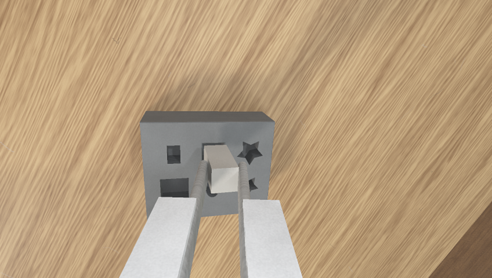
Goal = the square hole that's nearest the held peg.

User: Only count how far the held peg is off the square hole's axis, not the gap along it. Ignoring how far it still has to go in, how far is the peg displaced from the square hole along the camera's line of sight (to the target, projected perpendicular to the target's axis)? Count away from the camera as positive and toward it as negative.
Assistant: -2.6 mm
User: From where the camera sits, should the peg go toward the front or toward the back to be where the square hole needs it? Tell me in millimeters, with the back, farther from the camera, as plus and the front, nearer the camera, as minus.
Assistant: +2.6 mm
